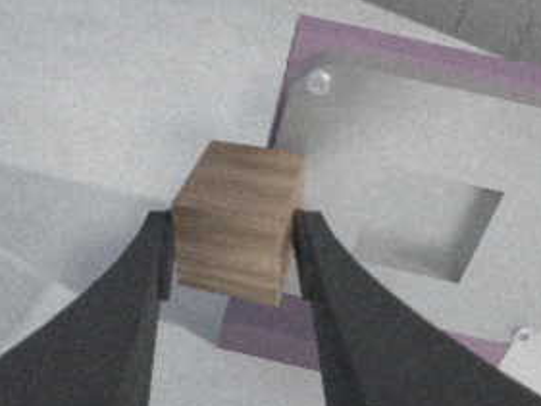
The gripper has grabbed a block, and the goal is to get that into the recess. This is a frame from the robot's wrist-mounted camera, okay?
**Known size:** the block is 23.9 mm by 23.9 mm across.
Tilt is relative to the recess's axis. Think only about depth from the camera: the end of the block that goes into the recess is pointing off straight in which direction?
Toward the camera

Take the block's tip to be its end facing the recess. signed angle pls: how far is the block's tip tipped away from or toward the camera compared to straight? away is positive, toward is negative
-2°

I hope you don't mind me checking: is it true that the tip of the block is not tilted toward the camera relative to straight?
No

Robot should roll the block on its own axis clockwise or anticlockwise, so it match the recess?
clockwise

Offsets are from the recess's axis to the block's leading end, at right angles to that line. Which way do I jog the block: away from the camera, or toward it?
away

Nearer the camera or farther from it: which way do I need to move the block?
Farther from it.

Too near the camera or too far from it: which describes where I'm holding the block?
Too near the camera.

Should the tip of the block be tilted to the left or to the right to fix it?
The tip should be tilted to the left.

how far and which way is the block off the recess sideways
41.1 mm left

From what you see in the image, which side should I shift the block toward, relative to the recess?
The right
